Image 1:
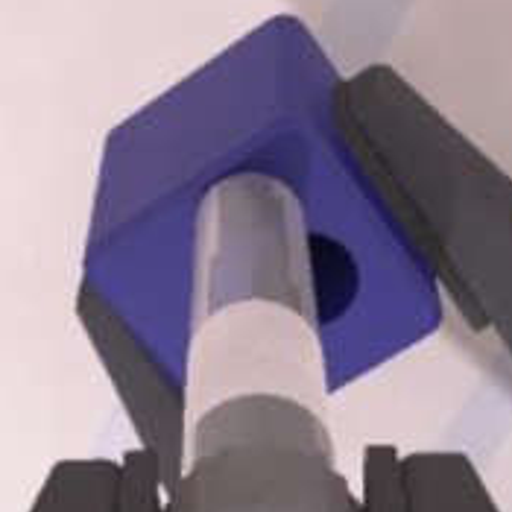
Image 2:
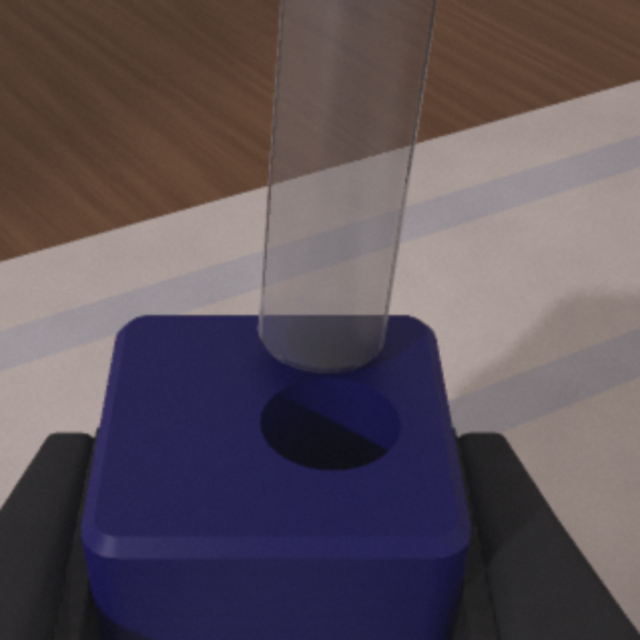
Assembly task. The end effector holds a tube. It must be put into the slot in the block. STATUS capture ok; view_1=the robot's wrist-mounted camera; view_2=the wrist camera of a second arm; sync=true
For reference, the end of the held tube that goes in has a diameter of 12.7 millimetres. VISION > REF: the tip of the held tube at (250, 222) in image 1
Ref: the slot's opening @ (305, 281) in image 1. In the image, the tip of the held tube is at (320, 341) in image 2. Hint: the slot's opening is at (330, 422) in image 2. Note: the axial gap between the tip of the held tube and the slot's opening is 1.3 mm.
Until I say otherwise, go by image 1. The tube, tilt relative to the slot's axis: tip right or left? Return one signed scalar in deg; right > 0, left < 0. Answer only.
-1

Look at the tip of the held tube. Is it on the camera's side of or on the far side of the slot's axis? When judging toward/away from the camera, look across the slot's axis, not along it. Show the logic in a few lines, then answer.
Image 1: tip at (250, 222), slot at (305, 281)
Image 2: tip at (320, 341), slot at (330, 422)
Let g be the gap along the axis, d the offset away from image 1's camera, and s the offset to the right in image 1
s ≈ -6.3 mm
In image 1 it looks -7.3 mm out along the axis: 0.46 g + 0.89 d + 0.03 s = -7.3
In image 2 it looks 8.0 mm out along the axis: 0.75 g - 0.58 d - 0.31 s = 8.0
Solving: g = 1.3 mm, d = -8.7 mm
Answer: camera's side

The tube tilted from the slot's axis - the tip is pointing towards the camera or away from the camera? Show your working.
If it were straight, the tube would be seen about 25° from end-on
It's seen about 19° from end-on
Its back end leans 25 - 19 = 6° towards the camera, so its tip points away from the camera
Answer: away

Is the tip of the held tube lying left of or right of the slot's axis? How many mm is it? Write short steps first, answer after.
Tip at (250, 222), slot at (305, 281)
Gap along the axis ≈ 1.3 mm
Pushed straight in, it lands at (250, 218)
Its miss has a component of 52.3 px left
Scale that way ≈ 8.3 px/mm
Offset = 52.3 / 8.3 = 6.3 mm
Answer: left, 6.3 mm
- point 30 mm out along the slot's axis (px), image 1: (315, 411)
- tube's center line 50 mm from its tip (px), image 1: (256, 403)
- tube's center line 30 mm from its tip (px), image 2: (355, 30)
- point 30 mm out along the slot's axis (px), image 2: (344, 117)
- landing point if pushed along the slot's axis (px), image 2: (319, 352)
